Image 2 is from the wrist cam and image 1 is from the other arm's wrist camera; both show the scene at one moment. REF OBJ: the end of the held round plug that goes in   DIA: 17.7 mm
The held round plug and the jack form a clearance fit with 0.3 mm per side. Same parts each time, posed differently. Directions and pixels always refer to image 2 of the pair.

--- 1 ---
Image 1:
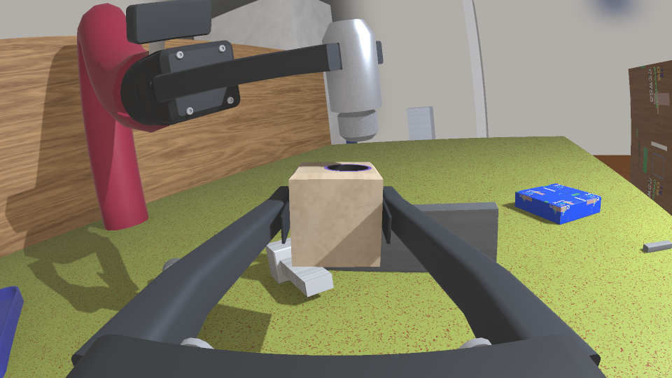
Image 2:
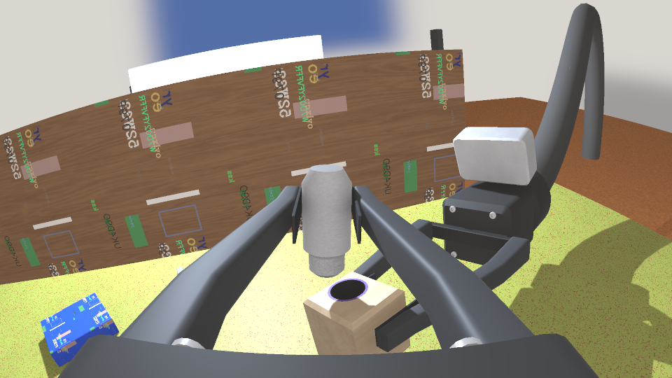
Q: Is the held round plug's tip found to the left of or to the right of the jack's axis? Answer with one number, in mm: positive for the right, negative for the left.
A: -8.4
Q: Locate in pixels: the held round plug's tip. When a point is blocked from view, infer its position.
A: (326, 271)
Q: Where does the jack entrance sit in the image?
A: (347, 289)
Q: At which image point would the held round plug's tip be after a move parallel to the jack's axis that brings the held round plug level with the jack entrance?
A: (331, 292)

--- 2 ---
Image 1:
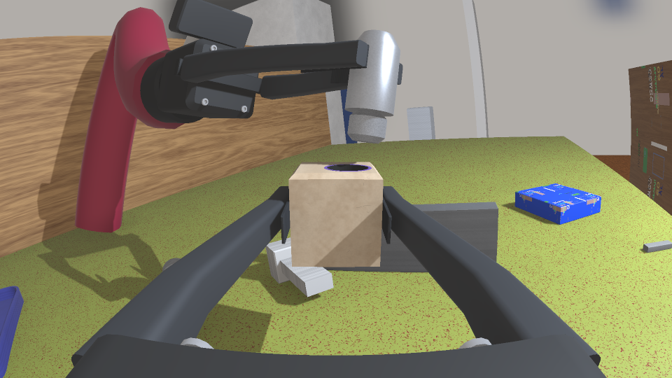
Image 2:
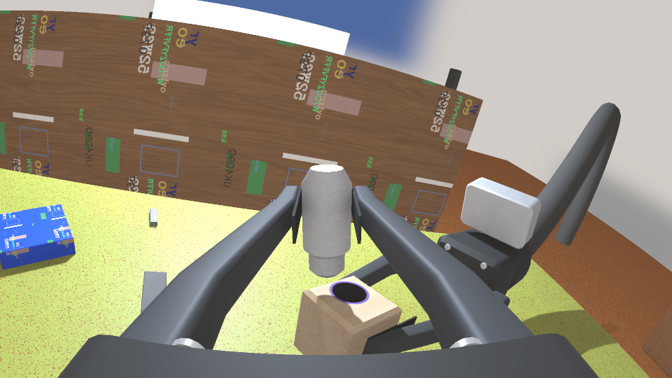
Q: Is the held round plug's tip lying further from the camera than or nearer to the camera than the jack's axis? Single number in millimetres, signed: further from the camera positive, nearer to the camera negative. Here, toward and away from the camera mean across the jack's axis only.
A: -2.1
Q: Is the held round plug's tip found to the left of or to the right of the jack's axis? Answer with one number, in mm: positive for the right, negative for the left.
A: -13.4
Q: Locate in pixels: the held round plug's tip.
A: (326, 271)
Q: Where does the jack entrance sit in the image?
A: (349, 292)
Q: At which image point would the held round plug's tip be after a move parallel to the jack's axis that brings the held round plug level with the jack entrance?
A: (323, 288)

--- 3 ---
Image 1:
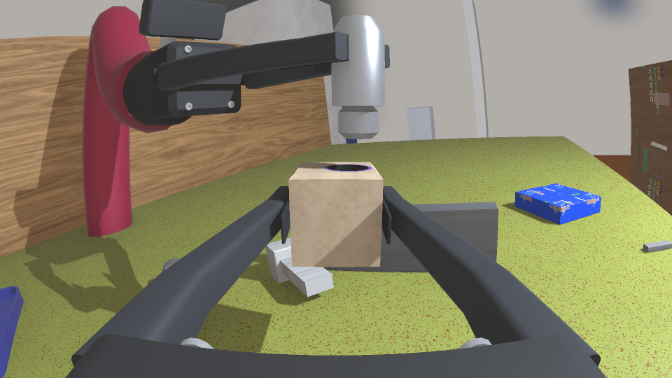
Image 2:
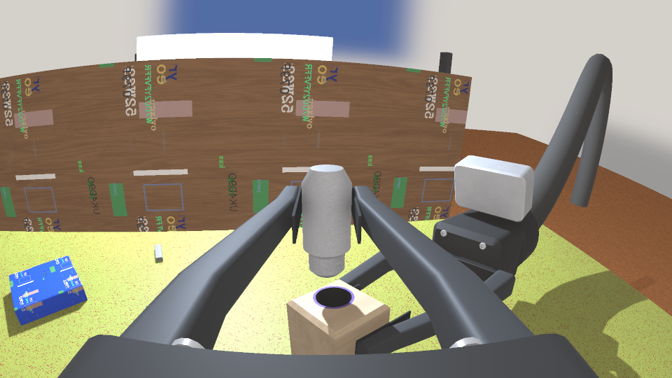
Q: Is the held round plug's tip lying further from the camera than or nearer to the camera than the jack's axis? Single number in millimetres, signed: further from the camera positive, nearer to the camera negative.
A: 3.4
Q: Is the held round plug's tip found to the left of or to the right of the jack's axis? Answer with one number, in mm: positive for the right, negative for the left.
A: -3.2
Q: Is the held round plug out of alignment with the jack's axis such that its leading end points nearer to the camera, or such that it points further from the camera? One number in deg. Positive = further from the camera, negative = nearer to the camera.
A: 0.0
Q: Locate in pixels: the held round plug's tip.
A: (326, 271)
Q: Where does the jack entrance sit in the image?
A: (333, 296)
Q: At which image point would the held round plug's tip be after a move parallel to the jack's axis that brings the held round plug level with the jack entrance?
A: (327, 293)
